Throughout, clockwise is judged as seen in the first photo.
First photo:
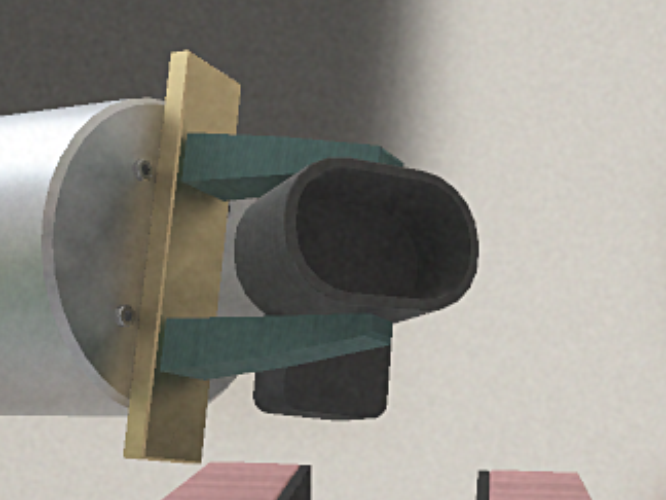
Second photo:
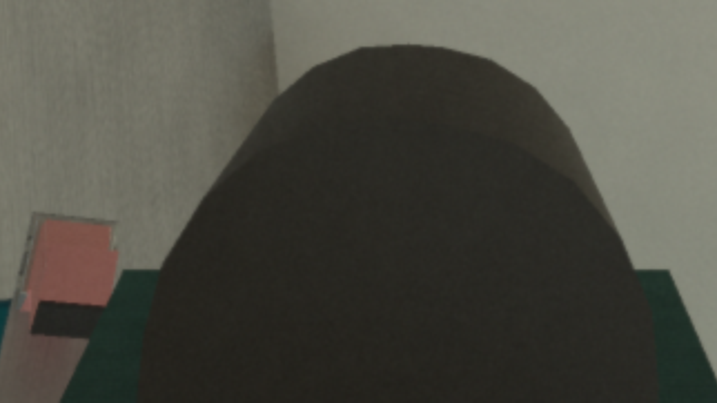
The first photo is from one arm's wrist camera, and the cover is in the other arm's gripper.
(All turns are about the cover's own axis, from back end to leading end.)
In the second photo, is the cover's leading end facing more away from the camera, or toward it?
Away
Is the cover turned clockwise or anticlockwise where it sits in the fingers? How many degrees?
Anticlockwise, 5°
